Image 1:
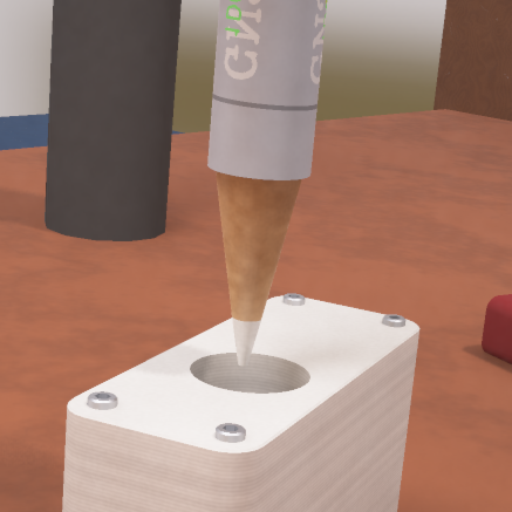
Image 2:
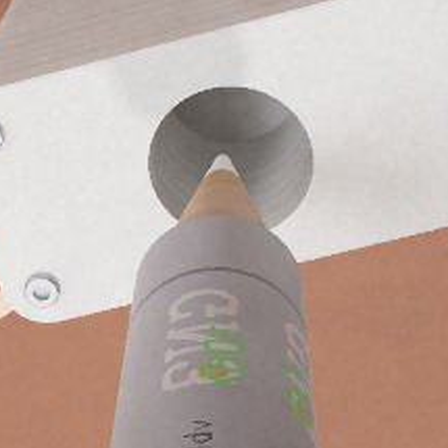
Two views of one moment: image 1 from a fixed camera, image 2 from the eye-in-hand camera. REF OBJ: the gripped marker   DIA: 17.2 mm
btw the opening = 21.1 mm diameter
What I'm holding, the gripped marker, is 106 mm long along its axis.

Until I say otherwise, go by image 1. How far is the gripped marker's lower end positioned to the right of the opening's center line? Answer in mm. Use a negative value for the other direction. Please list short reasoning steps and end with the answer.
Leading end at (242, 364), opening at (250, 372)
Gap along the axis ≈ 1.3 mm
Pushed straight in, it lands at (242, 371)
Its miss has a component of 8.2 px to the left
Scale that way ≈ 5.75 px/mm
Offset = 8.2 / 5.75 = 1.4 mm
Answer: -1.4
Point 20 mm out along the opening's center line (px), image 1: (260, 261)
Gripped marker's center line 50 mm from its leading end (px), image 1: (267, 76)
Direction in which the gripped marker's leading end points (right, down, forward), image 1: [-0.11, 0.96, 0.27]
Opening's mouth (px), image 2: (230, 164)
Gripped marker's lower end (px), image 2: (222, 160)
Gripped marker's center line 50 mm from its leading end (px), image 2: (216, 372)
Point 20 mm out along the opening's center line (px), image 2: (230, 232)
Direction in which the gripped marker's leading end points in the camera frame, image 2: [-0.01, -0.36, 0.93]
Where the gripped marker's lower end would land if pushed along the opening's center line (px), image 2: (222, 156)
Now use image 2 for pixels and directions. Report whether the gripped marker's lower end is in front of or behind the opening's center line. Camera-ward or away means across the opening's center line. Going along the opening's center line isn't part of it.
In front
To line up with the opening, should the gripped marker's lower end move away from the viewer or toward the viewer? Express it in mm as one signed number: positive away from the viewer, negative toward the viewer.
1.0
